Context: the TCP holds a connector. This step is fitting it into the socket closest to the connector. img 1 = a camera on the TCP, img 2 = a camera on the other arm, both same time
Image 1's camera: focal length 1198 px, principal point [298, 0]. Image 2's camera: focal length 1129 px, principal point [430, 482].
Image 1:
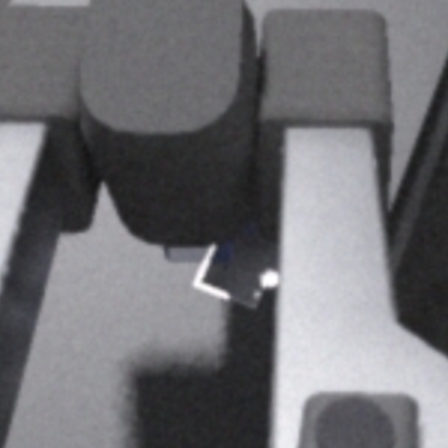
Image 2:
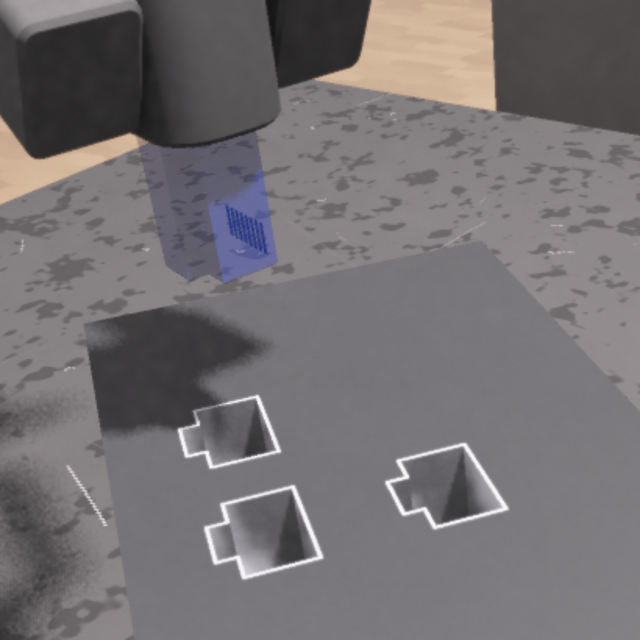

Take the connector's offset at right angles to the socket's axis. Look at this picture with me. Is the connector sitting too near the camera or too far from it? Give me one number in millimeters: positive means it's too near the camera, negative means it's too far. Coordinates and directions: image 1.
+1 mm
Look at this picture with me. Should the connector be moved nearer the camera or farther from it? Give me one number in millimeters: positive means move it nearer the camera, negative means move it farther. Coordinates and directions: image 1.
-1 mm
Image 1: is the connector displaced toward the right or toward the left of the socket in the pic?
toward the left
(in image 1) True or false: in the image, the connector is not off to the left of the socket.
False
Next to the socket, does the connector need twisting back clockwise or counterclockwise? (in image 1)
clockwise
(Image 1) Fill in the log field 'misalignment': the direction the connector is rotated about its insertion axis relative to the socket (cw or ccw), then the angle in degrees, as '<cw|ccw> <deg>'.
ccw 20.6
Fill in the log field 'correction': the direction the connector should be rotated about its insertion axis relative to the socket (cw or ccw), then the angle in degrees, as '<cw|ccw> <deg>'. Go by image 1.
cw 20.6
